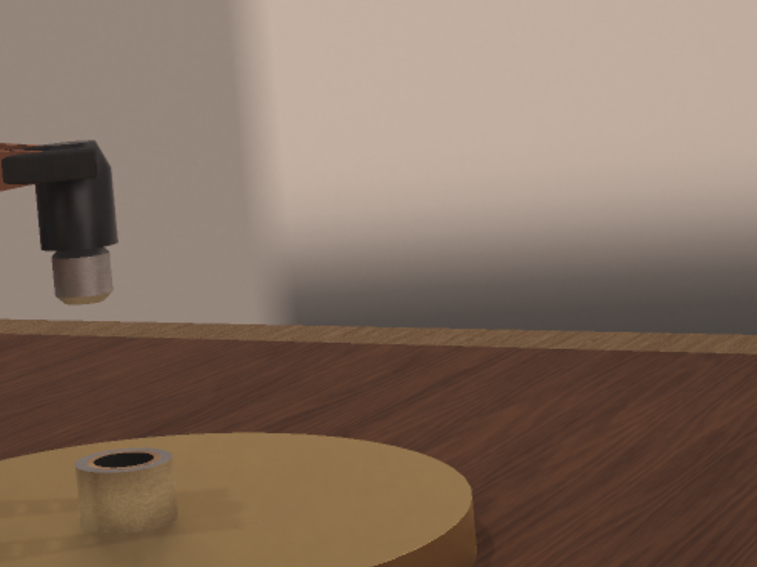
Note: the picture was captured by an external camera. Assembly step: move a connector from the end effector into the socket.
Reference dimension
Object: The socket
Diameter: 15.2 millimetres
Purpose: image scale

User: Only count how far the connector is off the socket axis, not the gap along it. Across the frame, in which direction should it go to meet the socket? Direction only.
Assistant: right
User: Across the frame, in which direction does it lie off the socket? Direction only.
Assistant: left
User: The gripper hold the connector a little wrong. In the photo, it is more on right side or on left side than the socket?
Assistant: Left side
